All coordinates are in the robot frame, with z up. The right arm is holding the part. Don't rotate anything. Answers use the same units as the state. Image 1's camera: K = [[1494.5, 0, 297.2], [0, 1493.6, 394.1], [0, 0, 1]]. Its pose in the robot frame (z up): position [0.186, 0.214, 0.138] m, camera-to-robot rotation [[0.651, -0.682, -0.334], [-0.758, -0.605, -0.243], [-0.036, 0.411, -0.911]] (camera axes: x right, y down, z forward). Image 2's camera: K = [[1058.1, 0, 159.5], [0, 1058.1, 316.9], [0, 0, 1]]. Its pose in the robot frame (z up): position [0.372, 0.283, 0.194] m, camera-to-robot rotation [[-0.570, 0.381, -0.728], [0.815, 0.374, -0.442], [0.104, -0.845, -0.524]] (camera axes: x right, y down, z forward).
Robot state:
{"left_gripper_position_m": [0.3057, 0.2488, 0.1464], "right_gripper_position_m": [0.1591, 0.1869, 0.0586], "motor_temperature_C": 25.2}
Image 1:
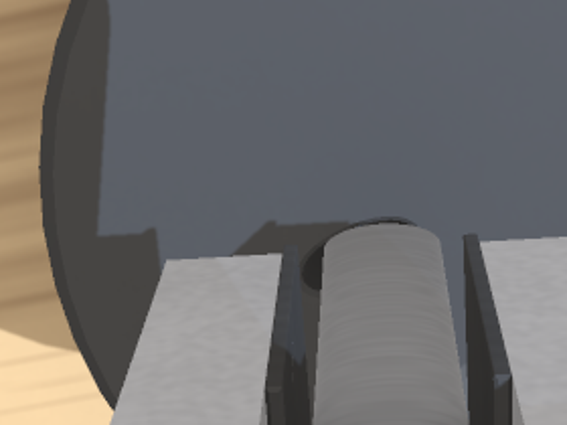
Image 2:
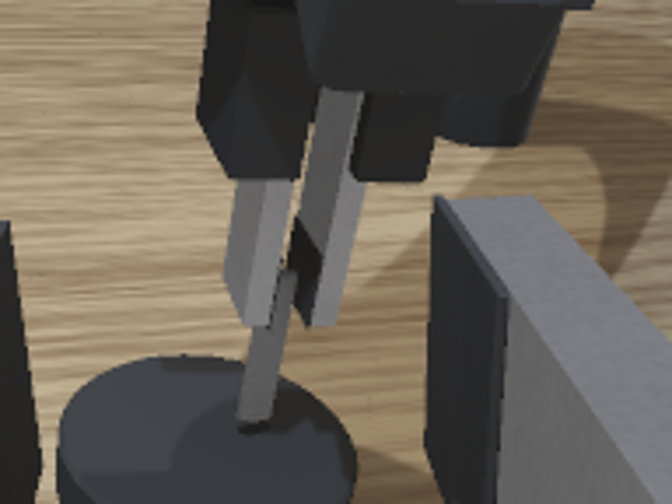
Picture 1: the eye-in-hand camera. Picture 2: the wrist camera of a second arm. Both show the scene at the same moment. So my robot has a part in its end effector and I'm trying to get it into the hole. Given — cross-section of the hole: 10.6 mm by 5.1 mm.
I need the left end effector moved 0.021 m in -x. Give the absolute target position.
[0.2847, 0.2488, 0.1464]
